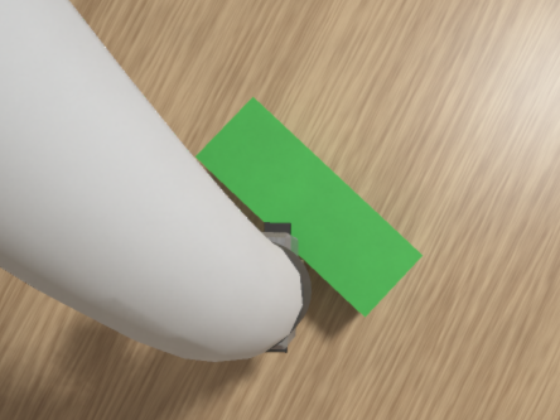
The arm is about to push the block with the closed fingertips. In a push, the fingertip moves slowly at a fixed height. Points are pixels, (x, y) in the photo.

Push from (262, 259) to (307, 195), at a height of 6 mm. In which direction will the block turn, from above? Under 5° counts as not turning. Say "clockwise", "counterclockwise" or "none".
clockwise
